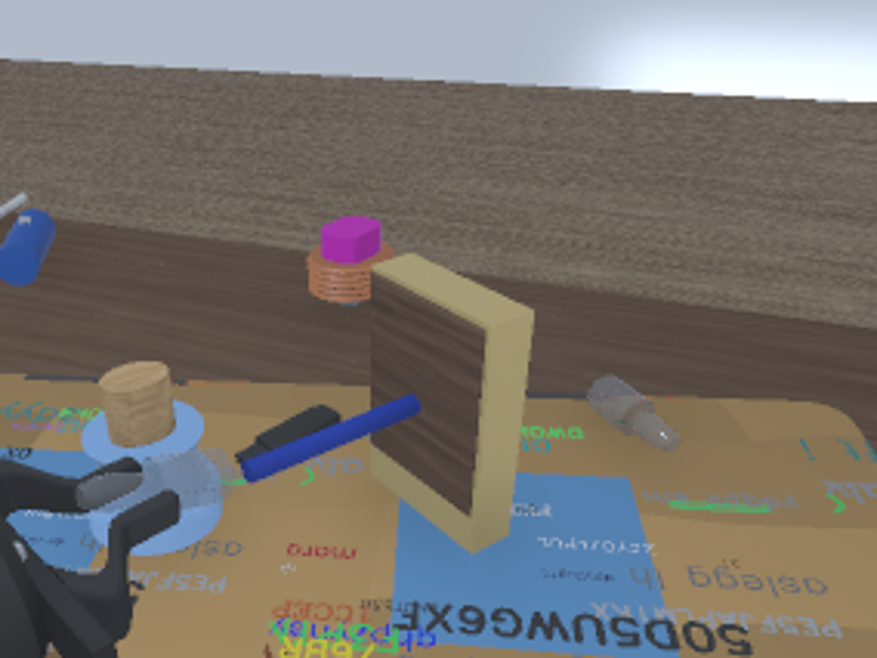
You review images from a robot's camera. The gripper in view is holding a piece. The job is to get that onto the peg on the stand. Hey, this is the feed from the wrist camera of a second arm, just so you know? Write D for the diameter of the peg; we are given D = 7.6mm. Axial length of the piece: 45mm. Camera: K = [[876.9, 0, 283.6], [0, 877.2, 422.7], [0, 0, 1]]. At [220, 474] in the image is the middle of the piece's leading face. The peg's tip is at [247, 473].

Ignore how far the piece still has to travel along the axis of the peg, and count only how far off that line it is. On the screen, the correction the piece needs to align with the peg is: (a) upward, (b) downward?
(b) downward
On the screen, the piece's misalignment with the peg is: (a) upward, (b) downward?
(a) upward
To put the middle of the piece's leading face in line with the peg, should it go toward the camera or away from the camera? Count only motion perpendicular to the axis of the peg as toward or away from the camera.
Away
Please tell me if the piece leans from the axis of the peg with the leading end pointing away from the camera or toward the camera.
Away
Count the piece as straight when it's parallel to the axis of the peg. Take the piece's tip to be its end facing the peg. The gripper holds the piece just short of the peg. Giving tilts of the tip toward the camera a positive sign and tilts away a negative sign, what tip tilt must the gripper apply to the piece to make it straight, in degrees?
+9°
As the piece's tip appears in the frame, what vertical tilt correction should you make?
Tip tilted up
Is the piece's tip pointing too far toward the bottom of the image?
Yes
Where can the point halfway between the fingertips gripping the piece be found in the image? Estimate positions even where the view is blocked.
[157, 485]
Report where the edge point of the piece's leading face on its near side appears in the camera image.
[232, 470]
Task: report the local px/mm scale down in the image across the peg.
3.1
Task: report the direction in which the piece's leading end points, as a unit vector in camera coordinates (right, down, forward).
[0.83, -0.11, 0.54]
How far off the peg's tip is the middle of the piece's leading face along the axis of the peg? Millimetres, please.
11.8 mm
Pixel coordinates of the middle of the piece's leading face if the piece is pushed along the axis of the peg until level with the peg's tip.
[252, 461]
